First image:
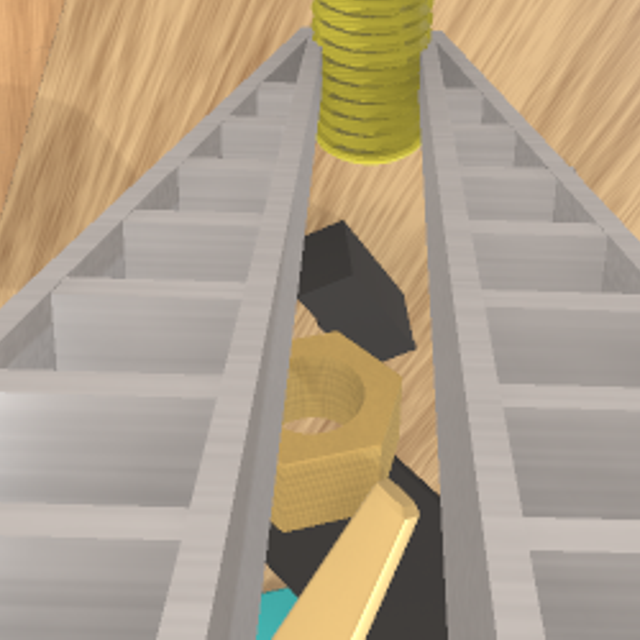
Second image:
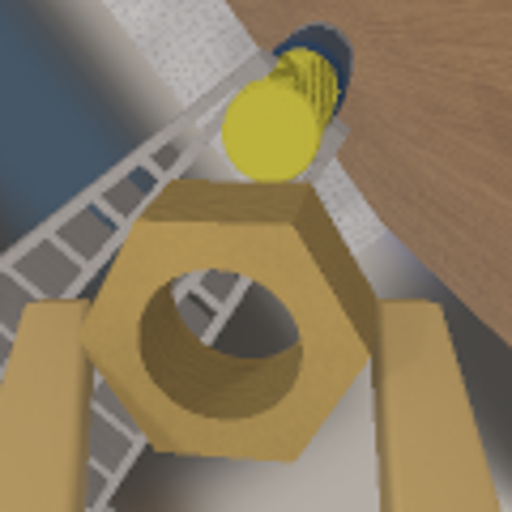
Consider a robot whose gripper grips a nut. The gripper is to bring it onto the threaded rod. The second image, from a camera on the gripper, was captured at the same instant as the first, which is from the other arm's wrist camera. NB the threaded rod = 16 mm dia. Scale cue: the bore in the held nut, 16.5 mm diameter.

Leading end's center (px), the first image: (312, 392)
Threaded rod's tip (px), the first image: (369, 133)
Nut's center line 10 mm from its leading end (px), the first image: (311, 440)
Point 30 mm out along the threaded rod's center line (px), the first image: (365, 294)
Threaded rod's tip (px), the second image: (270, 134)
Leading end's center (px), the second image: (244, 293)
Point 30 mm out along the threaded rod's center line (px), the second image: (242, 179)
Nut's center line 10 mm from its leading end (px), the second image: (226, 332)
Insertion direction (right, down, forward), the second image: [0.16, -0.42, 0.90]
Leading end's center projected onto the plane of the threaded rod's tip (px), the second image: (286, 192)
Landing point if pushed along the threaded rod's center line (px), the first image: (309, 152)

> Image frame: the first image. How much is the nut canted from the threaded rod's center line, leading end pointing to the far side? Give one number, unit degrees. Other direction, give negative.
4

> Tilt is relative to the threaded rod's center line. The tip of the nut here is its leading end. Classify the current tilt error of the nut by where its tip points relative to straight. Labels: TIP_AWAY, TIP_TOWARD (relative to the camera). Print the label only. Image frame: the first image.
TIP_AWAY

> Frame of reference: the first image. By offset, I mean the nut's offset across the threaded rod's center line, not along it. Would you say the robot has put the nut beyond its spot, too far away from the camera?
No

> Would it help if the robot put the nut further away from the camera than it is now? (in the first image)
Yes

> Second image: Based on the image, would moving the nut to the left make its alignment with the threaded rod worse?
No

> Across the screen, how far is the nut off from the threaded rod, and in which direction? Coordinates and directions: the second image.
2.7 mm to the right
